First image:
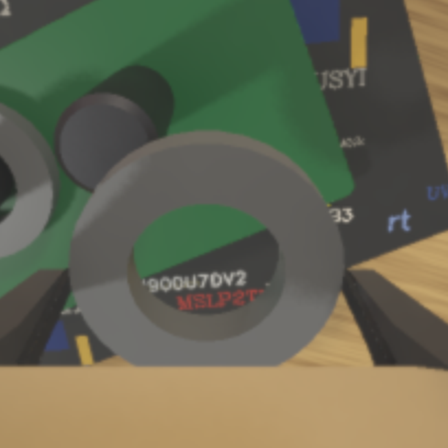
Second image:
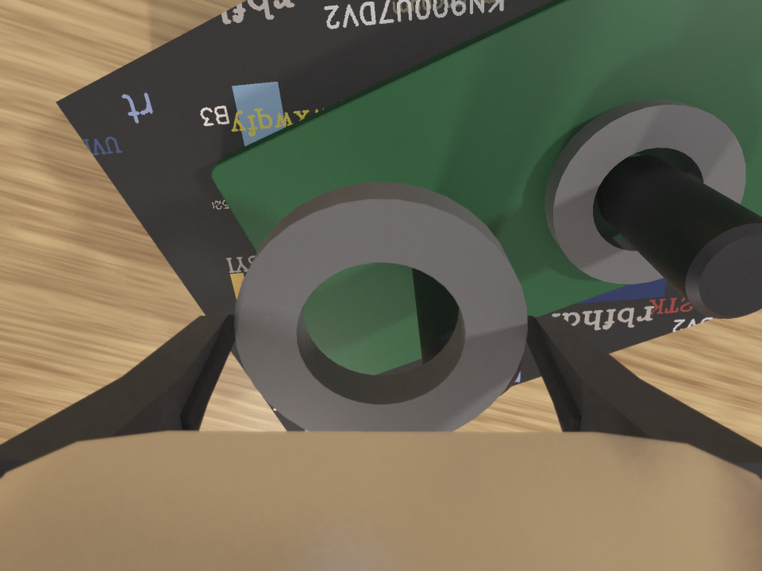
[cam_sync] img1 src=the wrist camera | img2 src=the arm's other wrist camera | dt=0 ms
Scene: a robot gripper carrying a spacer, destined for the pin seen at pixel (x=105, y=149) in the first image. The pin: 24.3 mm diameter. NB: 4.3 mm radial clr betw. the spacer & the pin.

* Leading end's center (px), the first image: (206, 254)
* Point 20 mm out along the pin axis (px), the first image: (84, 178)
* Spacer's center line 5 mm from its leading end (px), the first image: (206, 265)
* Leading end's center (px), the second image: (380, 312)
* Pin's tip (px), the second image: (473, 371)
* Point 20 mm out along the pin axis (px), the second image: (487, 429)
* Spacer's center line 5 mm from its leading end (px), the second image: (380, 325)
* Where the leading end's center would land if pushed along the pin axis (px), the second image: (380, 293)
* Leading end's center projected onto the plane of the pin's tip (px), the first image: (206, 237)
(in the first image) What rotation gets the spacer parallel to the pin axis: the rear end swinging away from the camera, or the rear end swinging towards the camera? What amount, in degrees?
Towards, 0.5°
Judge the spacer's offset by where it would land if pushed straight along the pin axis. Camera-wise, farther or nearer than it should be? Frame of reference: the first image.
Farther
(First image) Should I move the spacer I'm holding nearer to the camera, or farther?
I should move it nearer.
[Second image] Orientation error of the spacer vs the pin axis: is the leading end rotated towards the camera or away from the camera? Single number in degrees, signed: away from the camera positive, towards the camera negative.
0.5
